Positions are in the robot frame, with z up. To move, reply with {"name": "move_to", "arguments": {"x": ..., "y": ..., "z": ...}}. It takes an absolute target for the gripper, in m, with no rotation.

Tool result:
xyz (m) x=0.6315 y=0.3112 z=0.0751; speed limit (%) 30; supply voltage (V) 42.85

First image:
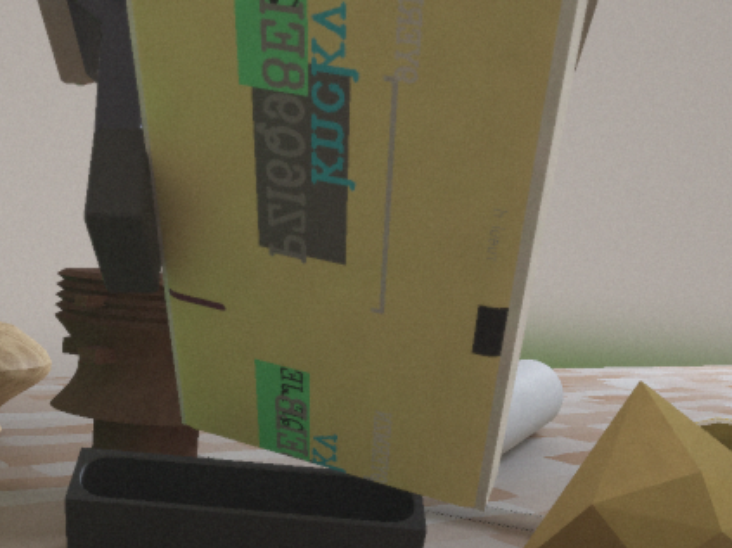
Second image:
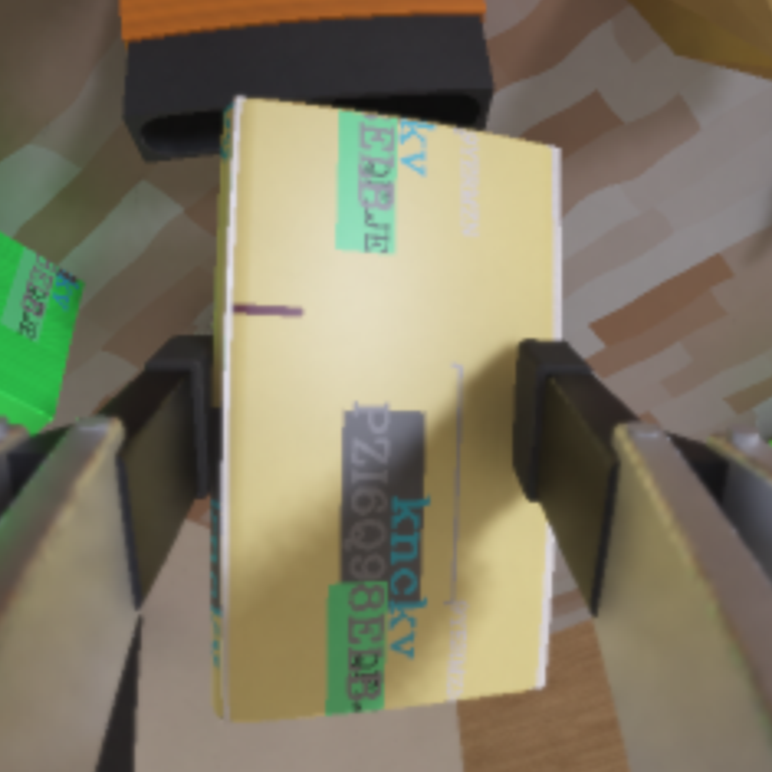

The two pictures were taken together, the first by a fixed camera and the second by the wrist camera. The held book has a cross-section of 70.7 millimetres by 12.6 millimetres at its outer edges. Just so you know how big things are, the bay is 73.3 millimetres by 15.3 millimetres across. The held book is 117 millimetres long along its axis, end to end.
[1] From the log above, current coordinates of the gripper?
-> x=0.6315 y=0.3112 z=0.0751
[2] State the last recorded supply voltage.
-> 42.85 V
